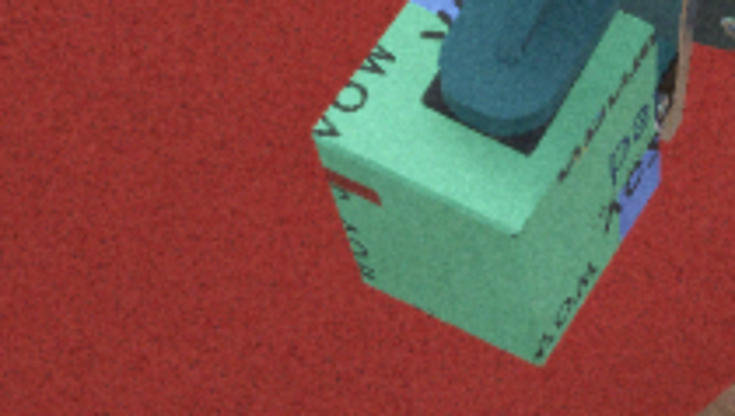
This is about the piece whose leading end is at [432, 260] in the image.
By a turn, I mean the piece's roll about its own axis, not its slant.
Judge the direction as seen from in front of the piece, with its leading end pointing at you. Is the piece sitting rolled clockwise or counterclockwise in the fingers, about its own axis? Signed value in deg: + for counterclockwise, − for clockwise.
6
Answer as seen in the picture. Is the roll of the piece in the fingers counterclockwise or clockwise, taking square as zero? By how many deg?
6° counterclockwise
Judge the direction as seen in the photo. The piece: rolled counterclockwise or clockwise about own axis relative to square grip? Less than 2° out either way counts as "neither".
Counterclockwise
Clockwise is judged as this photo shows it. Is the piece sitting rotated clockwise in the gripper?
No
